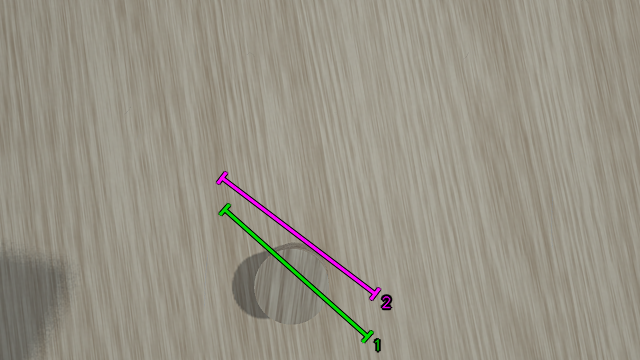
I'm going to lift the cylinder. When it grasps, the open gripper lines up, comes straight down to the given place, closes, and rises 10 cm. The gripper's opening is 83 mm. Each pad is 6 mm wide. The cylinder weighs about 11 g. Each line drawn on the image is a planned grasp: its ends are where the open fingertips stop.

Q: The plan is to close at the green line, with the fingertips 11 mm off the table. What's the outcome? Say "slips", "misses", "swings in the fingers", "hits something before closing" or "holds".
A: holds
